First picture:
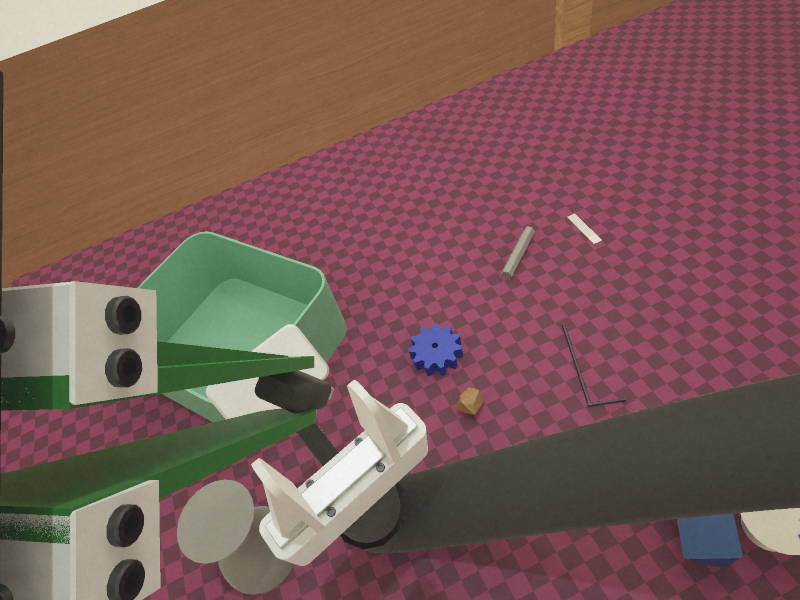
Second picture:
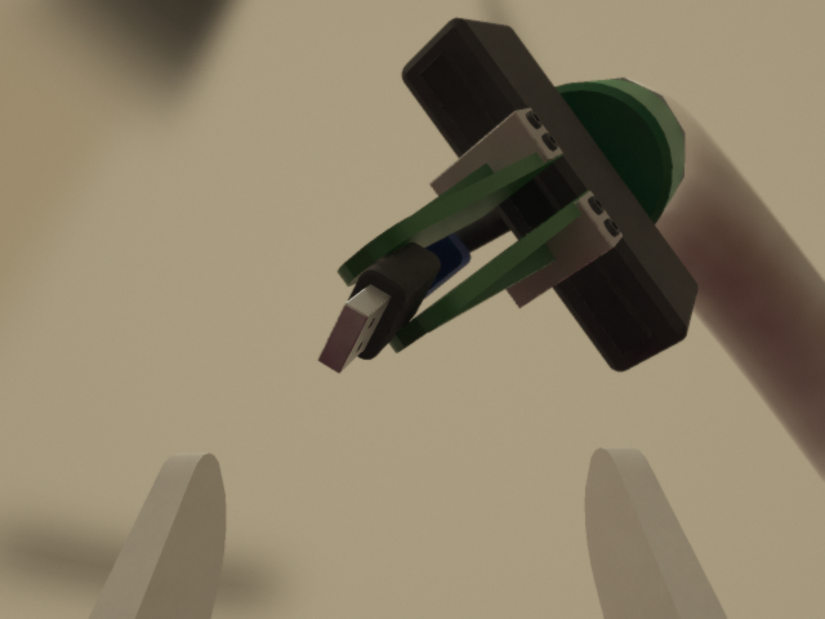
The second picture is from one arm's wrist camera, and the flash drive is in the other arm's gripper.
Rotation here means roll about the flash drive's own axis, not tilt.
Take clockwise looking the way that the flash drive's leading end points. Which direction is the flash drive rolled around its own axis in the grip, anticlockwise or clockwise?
clockwise
